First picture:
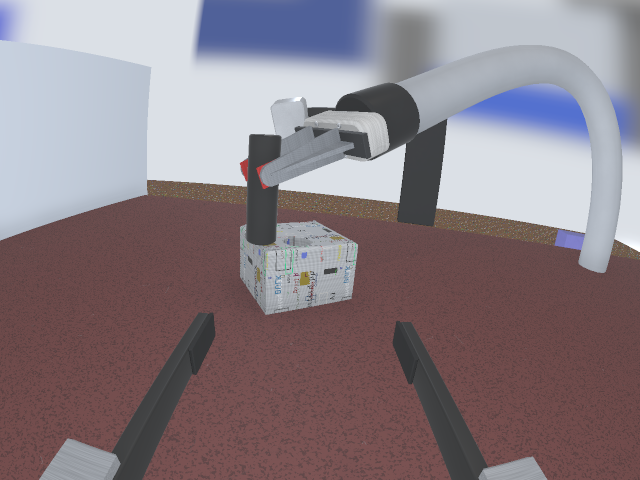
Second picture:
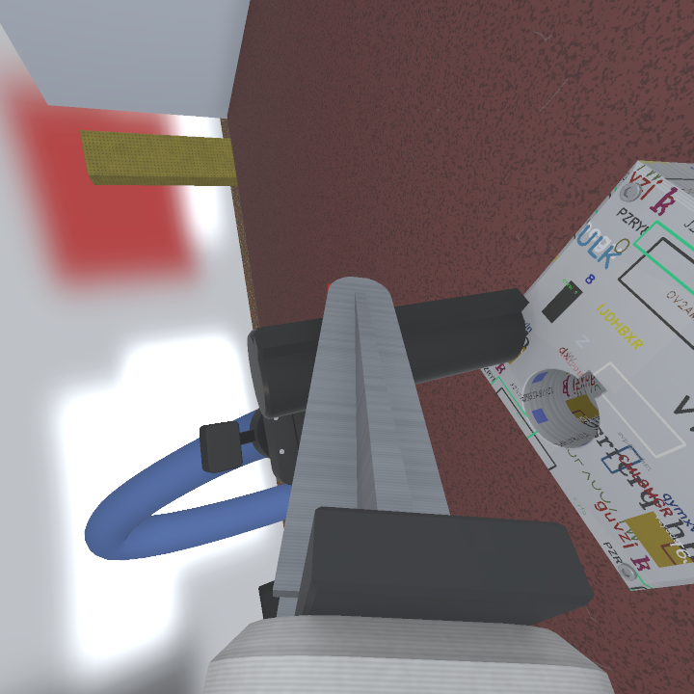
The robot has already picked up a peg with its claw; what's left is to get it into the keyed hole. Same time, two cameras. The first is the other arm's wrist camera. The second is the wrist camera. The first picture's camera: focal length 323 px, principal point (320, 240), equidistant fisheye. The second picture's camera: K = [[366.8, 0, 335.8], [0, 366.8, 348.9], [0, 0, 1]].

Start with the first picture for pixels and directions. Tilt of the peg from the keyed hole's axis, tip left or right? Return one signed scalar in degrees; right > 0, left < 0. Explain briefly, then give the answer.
Tip at (261, 240)
50 mm back along its center line: (262, 184)
If it were straight, that would be at (263, 183)
The difference has a component of 0.2 px right
At about 1.18 px/mm, that's 0.2 / 1.18 = 0.2 mm
Its back end leans asin(0.2 / 50) = 0° that way
So: 0
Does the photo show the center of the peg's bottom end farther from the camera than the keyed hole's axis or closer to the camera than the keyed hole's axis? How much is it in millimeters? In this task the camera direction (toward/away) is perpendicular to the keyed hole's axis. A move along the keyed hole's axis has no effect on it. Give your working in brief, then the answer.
The first picture: tip at (261, 240), keyed hole at (297, 241)
The second picture: tip at (498, 327), keyed hole at (556, 408)
Let g be the gap along the axis, d the offset away from the first picture's camera, and s the offset to the right in the first picture
s ≈ -32.7 mm
In the first picture it looks -1.0 mm out along the axis: 0.95 g + 0.31 d + 0.02 s = -1.0
In the second picture it looks 5.2 mm out along the axis: 0.65 g - 0.75 d + 0.11 s = 5.2
Solving: g = 2.7 mm, d = -9.4 mm
So: 9.4 mm closer
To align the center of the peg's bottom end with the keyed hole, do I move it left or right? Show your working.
Tip at (261, 240), keyed hole at (297, 241)
Gap along the axis ≈ 2.6 mm
Pushed straight in, it lands at (261, 243)
Its miss has a component of 36.3 px left
Scale that way ≈ 1.11 px/mm
Offset = 36.3 / 1.11 = 32.7 mm
So: Right
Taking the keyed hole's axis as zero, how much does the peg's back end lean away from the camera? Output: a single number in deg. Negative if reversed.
-3
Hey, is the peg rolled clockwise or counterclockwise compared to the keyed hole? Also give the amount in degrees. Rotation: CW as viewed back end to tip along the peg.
0°
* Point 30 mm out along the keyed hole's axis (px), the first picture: (299, 209)
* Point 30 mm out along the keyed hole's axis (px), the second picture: (489, 429)
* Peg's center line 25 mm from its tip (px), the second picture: (443, 338)
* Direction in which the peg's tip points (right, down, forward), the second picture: [0.93, -0.17, 0.33]
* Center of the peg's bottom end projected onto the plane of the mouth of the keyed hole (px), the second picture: (503, 326)
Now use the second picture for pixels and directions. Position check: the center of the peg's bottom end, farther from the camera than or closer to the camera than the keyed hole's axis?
Farther
